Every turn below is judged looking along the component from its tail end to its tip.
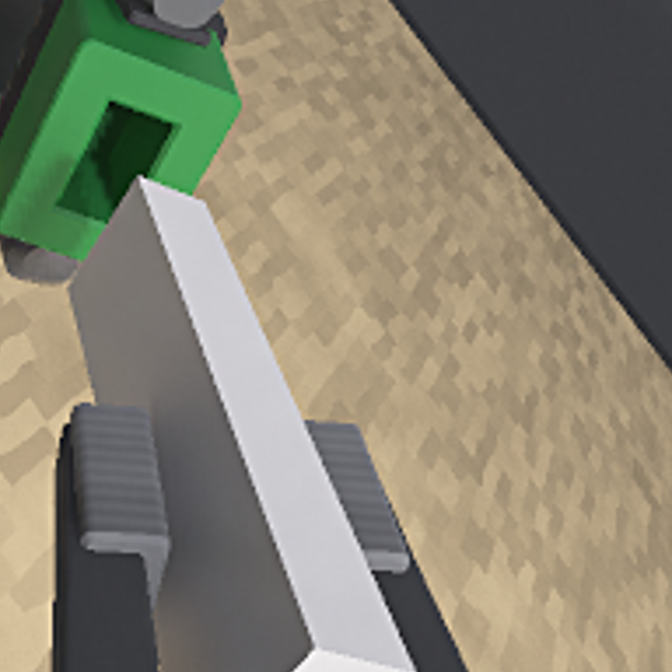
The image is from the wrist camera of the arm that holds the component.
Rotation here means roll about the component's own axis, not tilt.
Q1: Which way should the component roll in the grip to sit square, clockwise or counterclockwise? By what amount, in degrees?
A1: 20.7° counterclockwise
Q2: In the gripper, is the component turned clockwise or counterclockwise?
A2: clockwise
